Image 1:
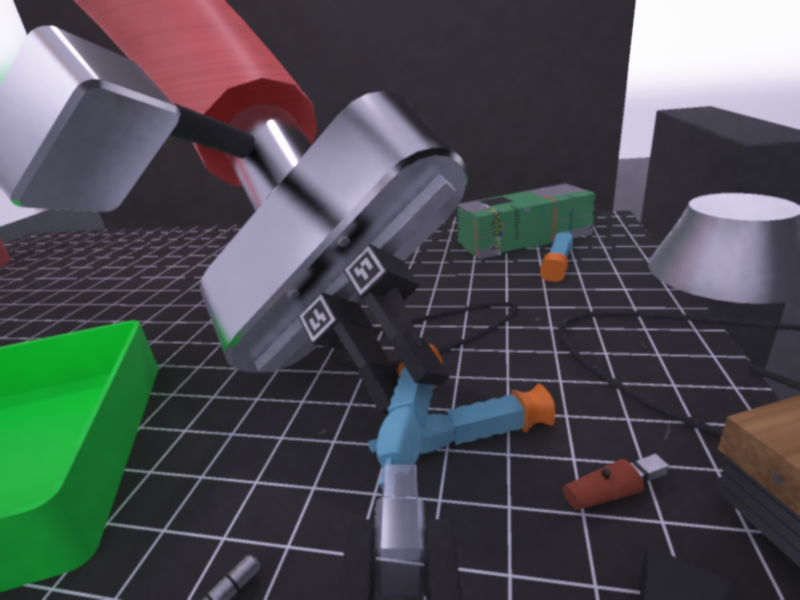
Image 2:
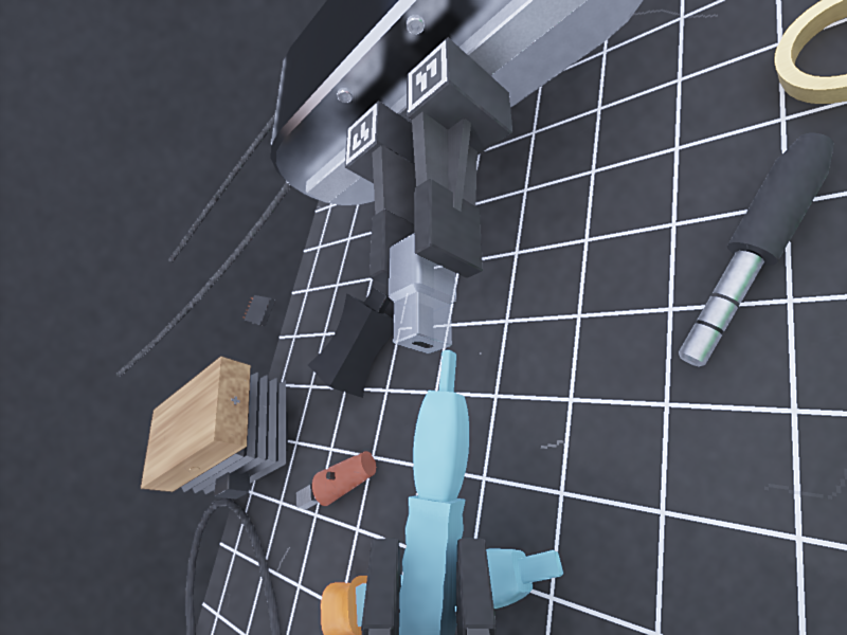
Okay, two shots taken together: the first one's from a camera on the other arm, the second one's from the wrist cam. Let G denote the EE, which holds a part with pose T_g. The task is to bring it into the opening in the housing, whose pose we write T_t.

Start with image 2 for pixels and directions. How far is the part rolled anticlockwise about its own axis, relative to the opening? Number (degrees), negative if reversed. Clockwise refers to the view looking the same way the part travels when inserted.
-25
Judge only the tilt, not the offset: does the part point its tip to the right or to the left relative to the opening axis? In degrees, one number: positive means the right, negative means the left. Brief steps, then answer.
Tip at [449, 352]
50 mm back along its center line: [432, 559]
If it were straight, that would be at [454, 567]
The difference has a component of 21.9 px to the left
At about 4.37 px/mm, that's 21.9 / 4.37 = 5.0 mm
Its rear end leans asin(5.0 / 50) = 6° that way, so its tip points to the right
Final answer: +6
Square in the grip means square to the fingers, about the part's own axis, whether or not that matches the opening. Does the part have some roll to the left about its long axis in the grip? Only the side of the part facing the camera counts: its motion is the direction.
yes
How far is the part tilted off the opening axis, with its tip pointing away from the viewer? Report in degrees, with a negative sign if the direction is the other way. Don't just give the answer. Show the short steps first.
If it were straight, the part would be seen about 71° from end-on
It's seen about 81° from end-on
Its rear end leans 81 - 71 = 10° away from the viewer, so its tip points toward the viewer
Final answer: -10
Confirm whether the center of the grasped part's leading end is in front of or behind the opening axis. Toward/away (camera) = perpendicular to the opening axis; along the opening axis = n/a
behind
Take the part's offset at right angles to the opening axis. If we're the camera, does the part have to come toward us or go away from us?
toward us
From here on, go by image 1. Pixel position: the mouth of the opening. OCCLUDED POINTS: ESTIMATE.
[399, 480]
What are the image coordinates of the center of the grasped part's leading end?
[385, 489]
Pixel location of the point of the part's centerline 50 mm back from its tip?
[412, 397]
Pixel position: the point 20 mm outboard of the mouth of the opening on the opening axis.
[399, 434]
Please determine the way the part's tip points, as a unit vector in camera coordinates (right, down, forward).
[-0.19, 0.36, -0.92]
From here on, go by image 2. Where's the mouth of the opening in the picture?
[422, 344]
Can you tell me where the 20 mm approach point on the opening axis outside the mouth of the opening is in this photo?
[423, 421]
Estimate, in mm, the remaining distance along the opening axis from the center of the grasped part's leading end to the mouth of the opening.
1.8 mm
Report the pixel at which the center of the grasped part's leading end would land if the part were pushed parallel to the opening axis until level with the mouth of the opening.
[449, 345]
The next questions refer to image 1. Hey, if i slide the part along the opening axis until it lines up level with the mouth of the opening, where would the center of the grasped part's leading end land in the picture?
[385, 494]
